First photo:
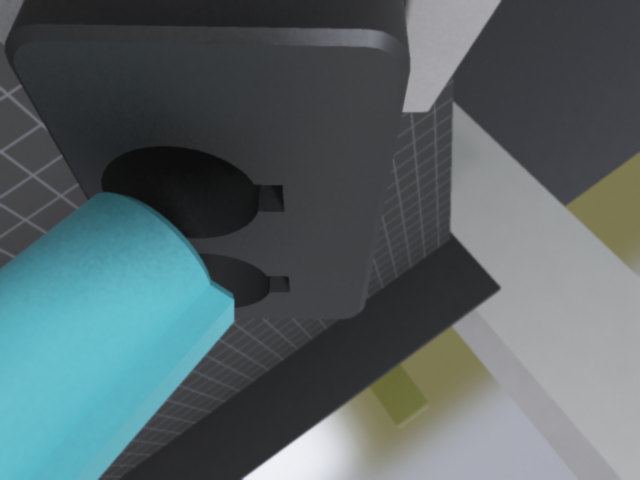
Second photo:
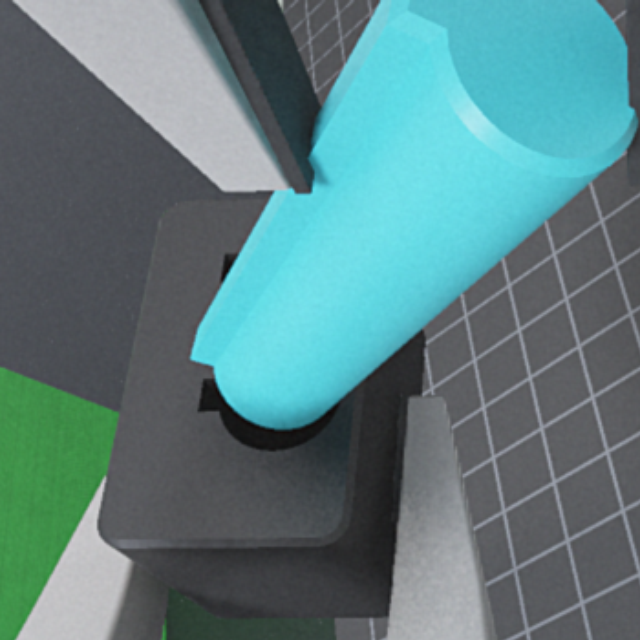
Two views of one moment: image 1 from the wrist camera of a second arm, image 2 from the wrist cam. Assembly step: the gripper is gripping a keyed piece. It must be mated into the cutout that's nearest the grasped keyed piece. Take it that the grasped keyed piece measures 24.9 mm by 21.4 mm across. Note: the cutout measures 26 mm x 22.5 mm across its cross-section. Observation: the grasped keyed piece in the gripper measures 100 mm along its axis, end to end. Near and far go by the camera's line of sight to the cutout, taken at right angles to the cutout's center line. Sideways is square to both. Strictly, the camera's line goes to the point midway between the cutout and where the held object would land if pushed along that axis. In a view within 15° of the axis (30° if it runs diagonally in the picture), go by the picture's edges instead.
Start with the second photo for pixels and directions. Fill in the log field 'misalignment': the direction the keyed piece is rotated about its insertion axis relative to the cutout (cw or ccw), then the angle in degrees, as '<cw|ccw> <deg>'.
cw 5

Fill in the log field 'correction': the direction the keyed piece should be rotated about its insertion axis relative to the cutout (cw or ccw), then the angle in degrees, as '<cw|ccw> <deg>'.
ccw 5

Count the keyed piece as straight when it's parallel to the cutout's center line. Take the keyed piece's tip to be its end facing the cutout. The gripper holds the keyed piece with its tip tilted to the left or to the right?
The tip is tilted to the left.

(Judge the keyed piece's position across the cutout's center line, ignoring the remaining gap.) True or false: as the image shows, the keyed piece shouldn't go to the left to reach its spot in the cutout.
False

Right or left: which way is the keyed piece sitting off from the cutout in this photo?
right

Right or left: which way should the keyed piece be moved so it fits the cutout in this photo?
left

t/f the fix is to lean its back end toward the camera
false

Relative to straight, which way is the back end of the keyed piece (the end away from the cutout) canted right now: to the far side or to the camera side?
Camera side
